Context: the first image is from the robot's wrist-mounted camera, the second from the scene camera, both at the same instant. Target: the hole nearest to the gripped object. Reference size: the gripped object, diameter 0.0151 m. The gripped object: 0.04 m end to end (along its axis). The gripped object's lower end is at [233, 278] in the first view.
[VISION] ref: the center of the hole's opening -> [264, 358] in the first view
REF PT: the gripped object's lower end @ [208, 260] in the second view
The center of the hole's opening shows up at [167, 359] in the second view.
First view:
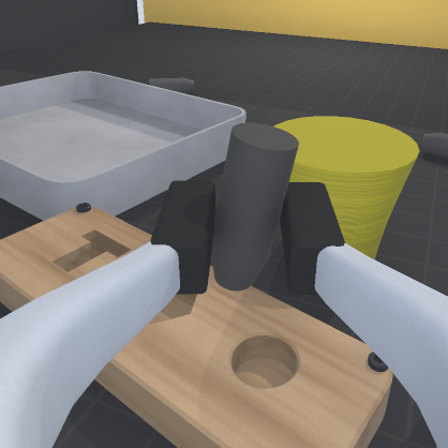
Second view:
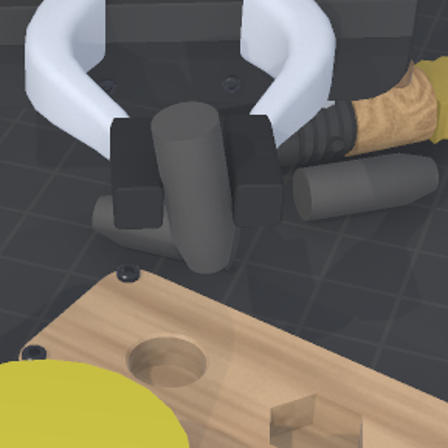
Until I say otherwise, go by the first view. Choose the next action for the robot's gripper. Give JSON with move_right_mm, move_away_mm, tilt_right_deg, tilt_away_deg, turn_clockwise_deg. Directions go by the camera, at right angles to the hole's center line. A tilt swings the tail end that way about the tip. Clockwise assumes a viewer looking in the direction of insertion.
{"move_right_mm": 8.8, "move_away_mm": 1.2, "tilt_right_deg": -10, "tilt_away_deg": 0, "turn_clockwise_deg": 0}
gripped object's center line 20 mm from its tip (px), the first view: [248, 211]
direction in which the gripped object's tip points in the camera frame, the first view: [-0.21, 0.88, 0.43]
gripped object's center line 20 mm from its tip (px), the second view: [196, 192]
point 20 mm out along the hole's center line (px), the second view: [169, 296]
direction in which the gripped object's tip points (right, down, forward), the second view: [0.19, 0.75, 0.63]
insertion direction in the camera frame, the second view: [0.02, 0.77, 0.64]
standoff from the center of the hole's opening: 30 mm
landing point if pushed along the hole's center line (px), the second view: [203, 356]
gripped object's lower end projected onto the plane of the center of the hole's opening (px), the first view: [233, 361]

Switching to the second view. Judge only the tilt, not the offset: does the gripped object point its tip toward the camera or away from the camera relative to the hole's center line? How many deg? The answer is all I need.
1.2° away
